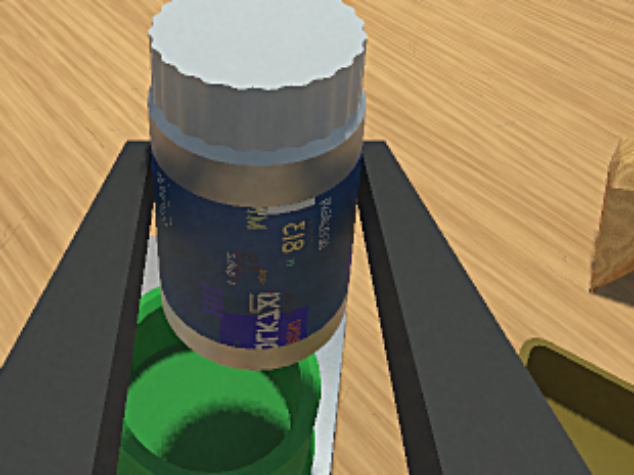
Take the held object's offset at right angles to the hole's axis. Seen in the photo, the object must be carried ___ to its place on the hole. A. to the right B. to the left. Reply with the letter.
B
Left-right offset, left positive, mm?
-7.1 mm
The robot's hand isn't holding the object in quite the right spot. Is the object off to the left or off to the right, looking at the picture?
It's off to the right.
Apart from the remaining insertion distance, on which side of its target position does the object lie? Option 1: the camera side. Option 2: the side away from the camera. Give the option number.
1
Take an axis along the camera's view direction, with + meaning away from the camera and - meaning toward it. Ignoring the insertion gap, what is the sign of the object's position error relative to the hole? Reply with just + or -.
-
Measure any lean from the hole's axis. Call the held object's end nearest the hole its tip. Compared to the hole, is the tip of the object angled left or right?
Right.
